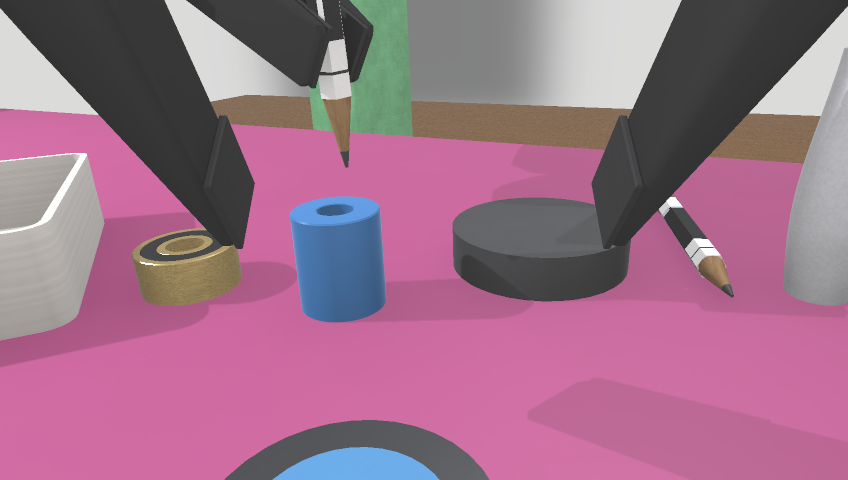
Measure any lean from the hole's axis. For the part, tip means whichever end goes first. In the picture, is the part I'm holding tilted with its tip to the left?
No
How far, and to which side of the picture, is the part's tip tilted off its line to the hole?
2.9° to the right
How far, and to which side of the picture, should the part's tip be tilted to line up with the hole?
2.9° to the left
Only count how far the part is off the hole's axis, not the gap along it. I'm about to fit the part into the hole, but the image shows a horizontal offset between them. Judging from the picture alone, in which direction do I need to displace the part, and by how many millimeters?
Left, 4.2 mm.
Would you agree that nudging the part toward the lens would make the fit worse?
Yes
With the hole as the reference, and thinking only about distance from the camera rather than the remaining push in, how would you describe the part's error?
Closer to the camera than the target
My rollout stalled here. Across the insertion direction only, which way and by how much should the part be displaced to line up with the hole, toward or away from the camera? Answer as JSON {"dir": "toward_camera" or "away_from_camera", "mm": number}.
{"dir": "away_from_camera", "mm": 2.1}
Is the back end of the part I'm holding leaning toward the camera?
Yes.
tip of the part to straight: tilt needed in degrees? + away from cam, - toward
-6.0°
